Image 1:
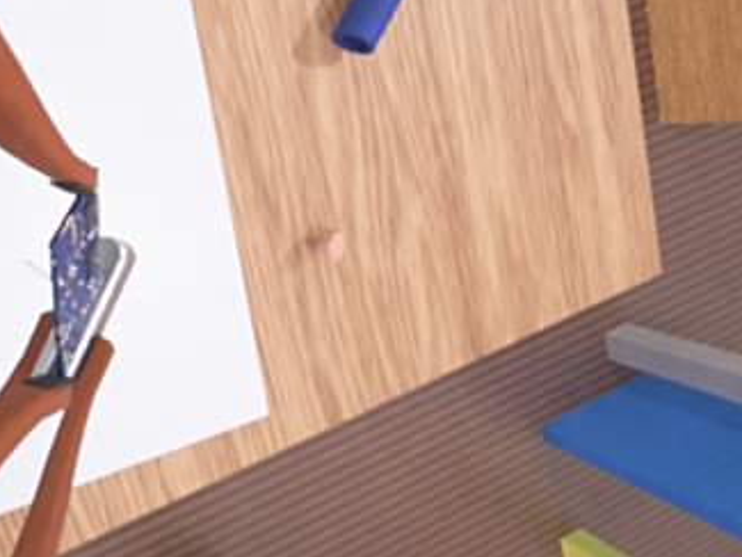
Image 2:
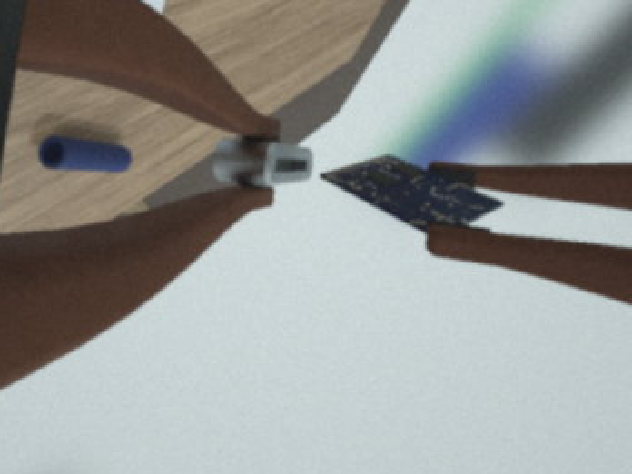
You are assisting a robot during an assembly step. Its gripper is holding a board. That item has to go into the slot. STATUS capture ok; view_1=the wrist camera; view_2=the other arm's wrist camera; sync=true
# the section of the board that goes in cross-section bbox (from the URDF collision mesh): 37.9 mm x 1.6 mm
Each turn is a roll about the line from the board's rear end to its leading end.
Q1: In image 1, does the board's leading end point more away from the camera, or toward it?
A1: Away
